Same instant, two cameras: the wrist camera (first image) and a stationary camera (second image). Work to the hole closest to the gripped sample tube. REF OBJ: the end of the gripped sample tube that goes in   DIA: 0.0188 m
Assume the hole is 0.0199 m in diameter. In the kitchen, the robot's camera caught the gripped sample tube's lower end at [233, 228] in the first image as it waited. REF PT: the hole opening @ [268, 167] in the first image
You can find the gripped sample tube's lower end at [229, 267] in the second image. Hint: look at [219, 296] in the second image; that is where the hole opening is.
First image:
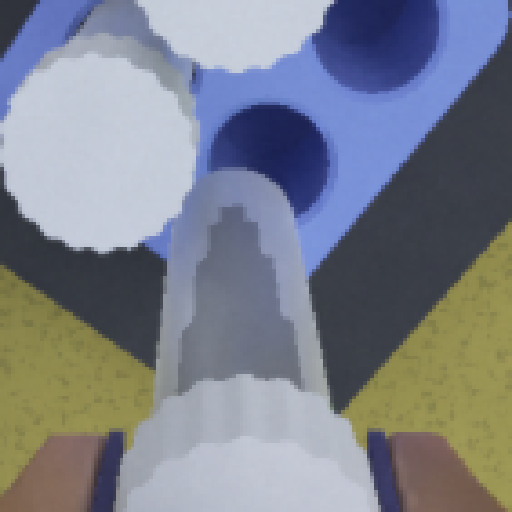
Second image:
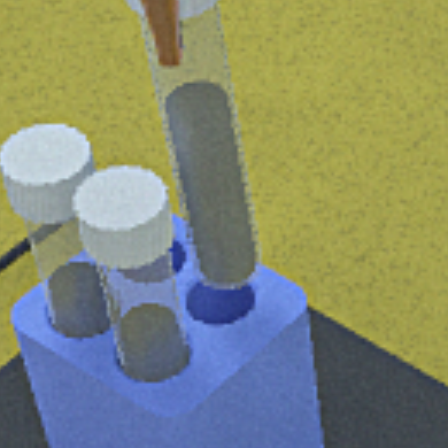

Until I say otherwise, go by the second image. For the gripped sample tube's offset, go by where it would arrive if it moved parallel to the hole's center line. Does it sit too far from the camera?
No.
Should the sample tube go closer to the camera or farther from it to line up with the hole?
Farther
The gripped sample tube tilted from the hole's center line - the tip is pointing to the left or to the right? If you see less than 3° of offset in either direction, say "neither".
neither
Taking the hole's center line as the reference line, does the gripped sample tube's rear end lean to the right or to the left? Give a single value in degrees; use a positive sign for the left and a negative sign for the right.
1.4
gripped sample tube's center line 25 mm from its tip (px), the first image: [235, 278]
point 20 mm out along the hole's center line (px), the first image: [270, 202]
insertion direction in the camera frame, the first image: [0.01, -0.48, 0.88]
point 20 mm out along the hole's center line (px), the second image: [211, 245]
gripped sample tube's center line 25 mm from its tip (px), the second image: [215, 198]
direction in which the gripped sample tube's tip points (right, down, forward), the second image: [0.02, 0.62, 0.78]
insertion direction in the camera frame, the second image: [-0.01, 0.61, 0.79]
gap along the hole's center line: 16.9 mm
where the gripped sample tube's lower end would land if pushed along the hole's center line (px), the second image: [235, 310]
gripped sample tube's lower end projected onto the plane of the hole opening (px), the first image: [234, 197]
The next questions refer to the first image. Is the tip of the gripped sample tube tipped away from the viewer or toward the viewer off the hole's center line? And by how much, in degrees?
1.6° away
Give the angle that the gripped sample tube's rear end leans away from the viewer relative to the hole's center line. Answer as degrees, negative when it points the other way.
-1.6
